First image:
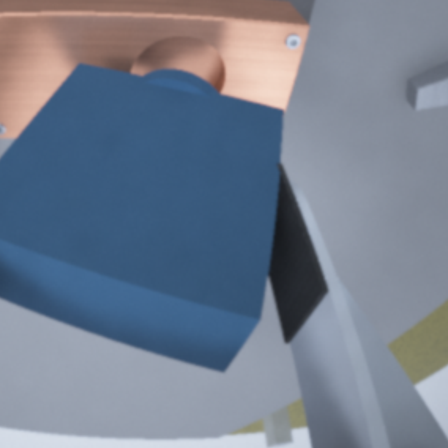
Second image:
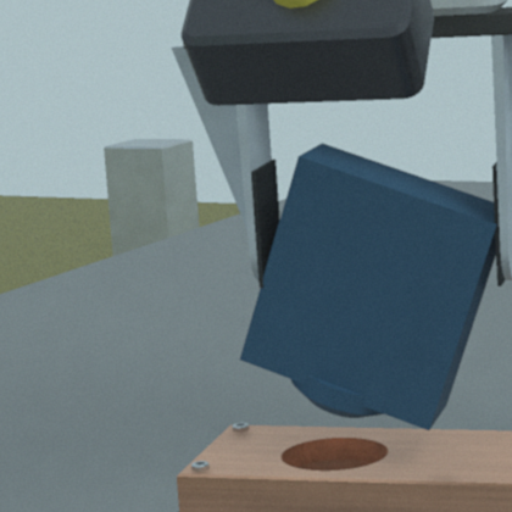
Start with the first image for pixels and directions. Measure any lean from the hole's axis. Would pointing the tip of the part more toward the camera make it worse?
No
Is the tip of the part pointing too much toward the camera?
No
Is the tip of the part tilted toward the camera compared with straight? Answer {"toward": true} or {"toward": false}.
{"toward": false}
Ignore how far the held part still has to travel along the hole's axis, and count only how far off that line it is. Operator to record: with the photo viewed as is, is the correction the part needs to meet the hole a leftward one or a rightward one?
Rightward
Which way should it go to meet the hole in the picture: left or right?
Right
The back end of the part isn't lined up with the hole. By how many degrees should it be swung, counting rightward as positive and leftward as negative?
+19°
